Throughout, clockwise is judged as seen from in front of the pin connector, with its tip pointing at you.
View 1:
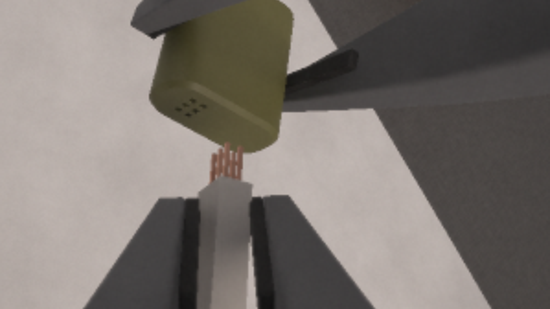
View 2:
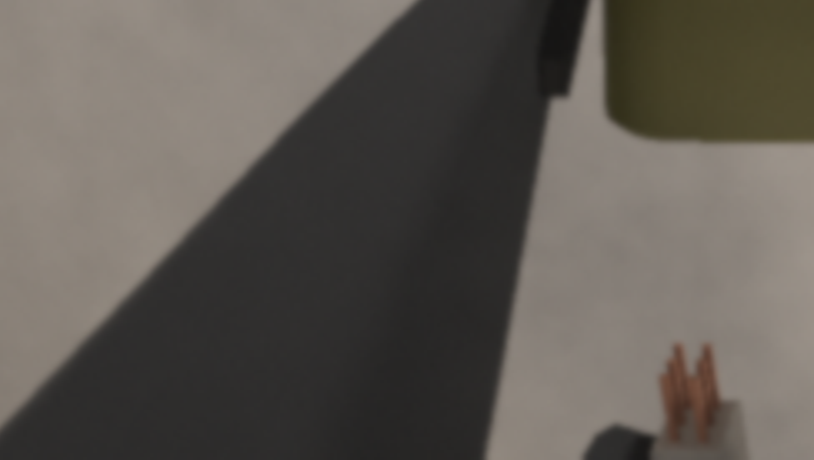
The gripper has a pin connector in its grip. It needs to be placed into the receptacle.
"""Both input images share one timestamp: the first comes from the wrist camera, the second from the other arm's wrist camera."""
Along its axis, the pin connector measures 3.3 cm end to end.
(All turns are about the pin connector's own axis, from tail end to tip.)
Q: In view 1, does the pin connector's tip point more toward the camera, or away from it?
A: Away
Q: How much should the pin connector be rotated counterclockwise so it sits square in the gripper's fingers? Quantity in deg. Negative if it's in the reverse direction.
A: -28
